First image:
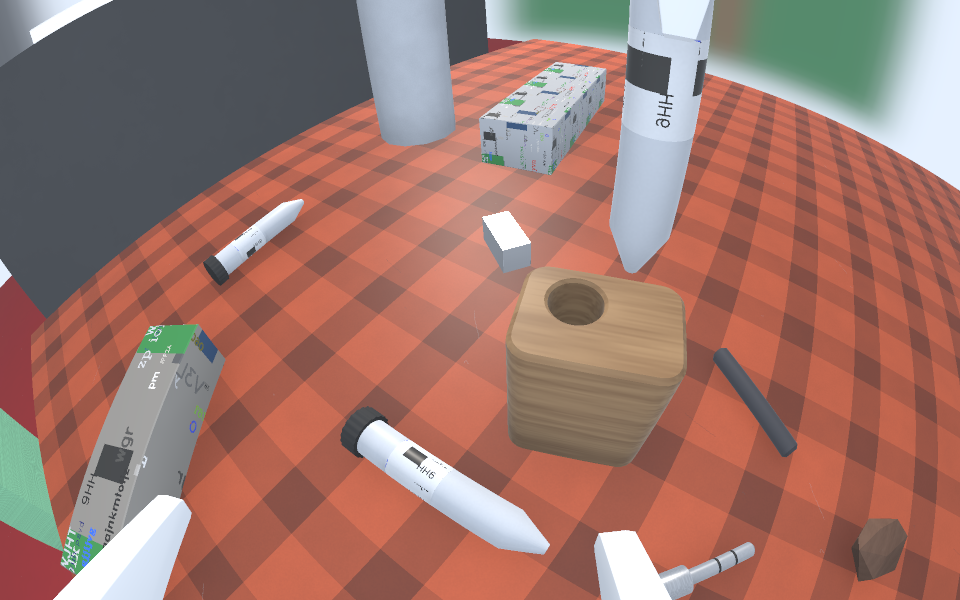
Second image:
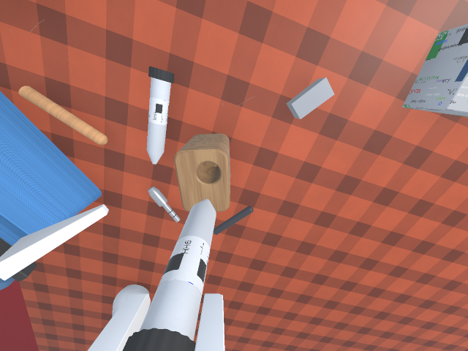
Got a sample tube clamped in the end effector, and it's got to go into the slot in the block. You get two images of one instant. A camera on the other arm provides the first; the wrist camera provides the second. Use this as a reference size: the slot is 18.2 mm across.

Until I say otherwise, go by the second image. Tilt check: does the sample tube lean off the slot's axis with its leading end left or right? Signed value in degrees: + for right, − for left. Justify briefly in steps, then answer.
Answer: Leading end at (206, 201)
50 mm back along its center line: (189, 260)
If it were straight, that would be at (192, 261)
The difference has a component of 3.0 px left
At about 2.27 px/mm, that's 3.0 / 2.27 = 1.3 mm
Its back end leans asin(1.3 / 50) = 1° that way, so its leading end points right
Answer: 1
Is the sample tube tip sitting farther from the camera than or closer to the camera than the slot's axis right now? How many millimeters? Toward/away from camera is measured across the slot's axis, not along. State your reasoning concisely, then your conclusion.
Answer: The second image: leading end at (206, 201), slot at (208, 173)
The first image: leading end at (631, 268), slot at (576, 300)
Let g be the gap along the axis, d the offset away from the second image's camera, and s the offset to the right in the second image
s ≈ 4.4 mm
In the second image it looks 18.9 mm out along the axis: 0.41 g + 0.91 d - 0.04 s = 18.9
In the first image it looks 11.4 mm out along the axis: 0.69 g - 0.26 d + 0.67 s = 11.4
Solving: g = 17.2 mm, d = 13.2 mm
Answer: Farther, 13.2 mm
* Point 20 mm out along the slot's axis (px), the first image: (583, 251)
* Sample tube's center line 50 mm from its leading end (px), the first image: (662, 97)
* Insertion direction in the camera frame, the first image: [0.07, 0.69, 0.73]
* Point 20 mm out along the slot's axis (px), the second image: (204, 185)
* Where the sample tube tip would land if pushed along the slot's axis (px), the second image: (209, 190)
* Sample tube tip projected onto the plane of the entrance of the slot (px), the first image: (620, 309)
